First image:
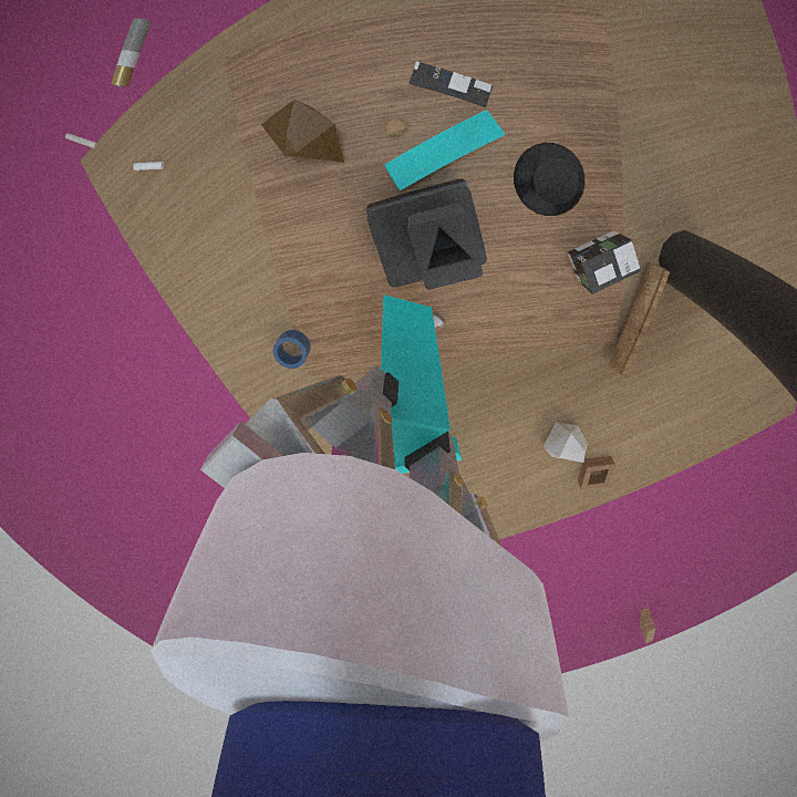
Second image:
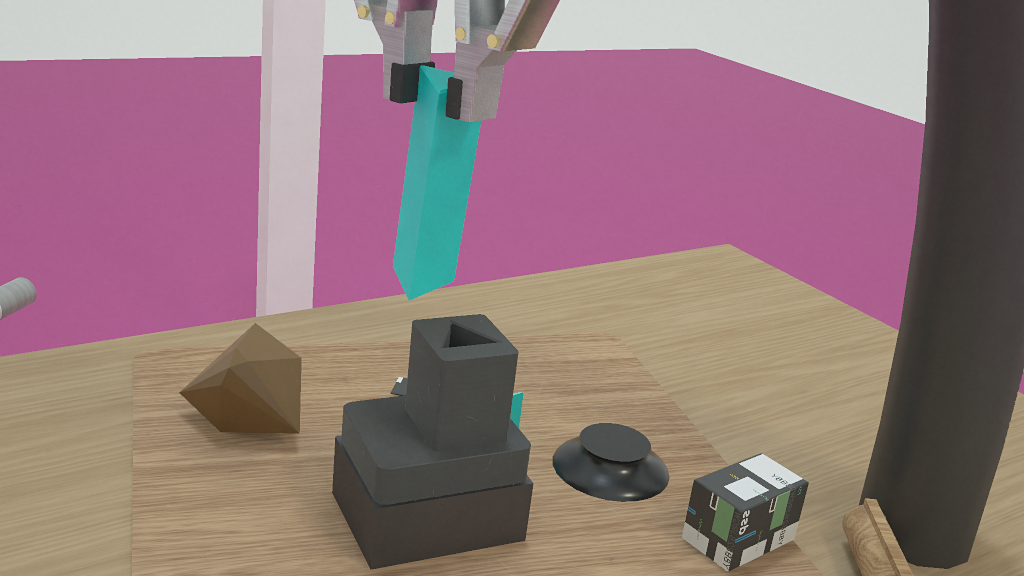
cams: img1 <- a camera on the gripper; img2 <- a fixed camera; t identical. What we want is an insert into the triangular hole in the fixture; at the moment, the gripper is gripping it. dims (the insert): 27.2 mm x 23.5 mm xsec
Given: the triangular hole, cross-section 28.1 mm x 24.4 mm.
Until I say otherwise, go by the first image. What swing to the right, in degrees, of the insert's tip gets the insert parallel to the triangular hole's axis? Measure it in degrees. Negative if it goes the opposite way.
1
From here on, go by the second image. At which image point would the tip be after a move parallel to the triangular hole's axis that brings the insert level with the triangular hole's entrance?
[411, 360]
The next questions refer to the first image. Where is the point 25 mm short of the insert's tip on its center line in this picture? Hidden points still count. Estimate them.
[404, 337]
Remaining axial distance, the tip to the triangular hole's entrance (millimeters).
36.1 mm
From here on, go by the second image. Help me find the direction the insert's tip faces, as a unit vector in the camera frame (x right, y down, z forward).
[-0.17, 0.84, 0.51]
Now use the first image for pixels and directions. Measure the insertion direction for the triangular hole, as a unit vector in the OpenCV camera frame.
[0.03, -0.55, 0.83]
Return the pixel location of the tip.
[403, 311]
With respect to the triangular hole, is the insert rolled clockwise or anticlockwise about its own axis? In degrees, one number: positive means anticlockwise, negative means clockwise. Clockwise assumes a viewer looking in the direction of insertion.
26
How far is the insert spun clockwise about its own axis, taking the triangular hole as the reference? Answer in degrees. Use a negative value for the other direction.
-26
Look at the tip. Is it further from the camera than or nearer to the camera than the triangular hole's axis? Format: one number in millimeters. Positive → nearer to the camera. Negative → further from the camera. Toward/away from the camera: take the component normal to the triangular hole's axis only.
-22.2
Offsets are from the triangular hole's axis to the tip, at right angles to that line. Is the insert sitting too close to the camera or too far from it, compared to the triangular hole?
Too far
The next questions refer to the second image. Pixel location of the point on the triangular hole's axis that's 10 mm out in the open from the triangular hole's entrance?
[466, 316]
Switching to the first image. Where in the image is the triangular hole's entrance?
[446, 251]
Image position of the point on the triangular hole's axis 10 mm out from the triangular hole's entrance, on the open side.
[447, 255]
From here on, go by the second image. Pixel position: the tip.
[418, 284]
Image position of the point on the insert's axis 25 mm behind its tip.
[426, 232]
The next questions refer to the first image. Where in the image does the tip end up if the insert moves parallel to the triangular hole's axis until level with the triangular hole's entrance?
[404, 290]
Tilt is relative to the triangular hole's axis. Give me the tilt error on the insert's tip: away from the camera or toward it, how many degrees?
Toward the camera, 8°
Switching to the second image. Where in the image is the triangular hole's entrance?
[464, 336]
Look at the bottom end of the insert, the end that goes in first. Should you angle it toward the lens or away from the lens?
toward
